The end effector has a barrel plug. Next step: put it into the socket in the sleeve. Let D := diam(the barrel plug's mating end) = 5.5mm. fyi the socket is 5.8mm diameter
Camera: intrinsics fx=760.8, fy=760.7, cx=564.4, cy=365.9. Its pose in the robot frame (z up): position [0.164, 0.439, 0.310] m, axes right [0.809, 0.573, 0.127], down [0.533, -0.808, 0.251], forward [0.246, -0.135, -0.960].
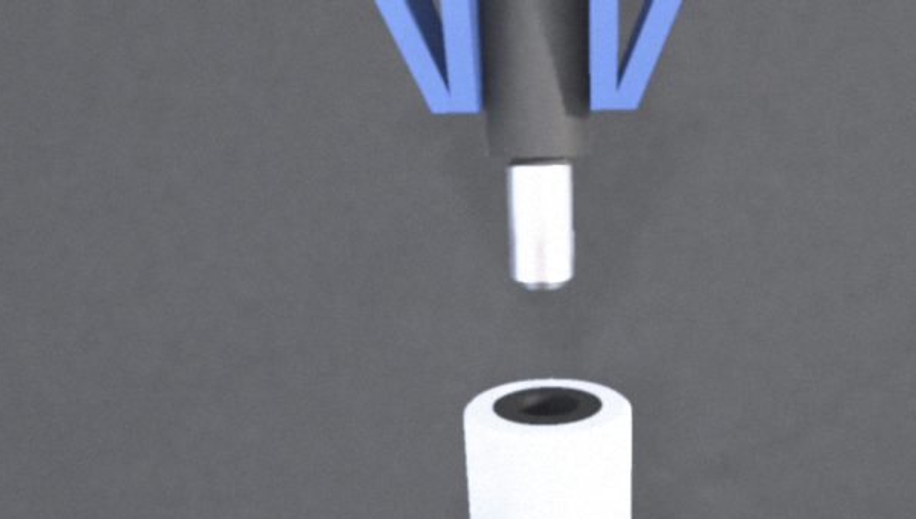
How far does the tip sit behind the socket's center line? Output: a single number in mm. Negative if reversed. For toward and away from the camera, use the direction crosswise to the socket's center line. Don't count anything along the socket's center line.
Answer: 1.4

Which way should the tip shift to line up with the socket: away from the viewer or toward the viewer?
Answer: Toward

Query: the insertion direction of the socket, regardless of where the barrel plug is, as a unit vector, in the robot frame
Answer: [0.60, -0.80, -0.05]

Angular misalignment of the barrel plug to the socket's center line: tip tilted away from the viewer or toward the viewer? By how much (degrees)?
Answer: 0°

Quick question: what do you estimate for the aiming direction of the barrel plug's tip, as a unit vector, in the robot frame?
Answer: [0.60, -0.80, -0.05]

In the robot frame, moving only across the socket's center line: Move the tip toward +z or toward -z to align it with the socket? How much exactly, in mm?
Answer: +z, 1.4 mm

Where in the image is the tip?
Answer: (542, 284)

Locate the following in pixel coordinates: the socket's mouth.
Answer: (547, 405)

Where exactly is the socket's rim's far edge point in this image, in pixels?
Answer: (547, 394)

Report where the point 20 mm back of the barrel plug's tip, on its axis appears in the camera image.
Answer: (535, 38)

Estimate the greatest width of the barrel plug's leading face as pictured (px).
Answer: 44 px

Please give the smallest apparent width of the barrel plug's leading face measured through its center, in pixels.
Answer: 9 px

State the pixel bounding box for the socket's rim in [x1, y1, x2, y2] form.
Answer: [515, 394, 579, 416]

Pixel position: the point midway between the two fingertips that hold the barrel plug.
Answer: (537, 106)

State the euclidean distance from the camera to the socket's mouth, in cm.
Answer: 6.9 cm

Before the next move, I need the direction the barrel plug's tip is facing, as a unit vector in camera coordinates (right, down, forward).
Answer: [0.02, 0.95, 0.31]

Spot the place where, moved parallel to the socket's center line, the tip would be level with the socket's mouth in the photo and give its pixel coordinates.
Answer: (545, 399)

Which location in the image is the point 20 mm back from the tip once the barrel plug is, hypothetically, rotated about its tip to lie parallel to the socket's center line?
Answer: (535, 38)
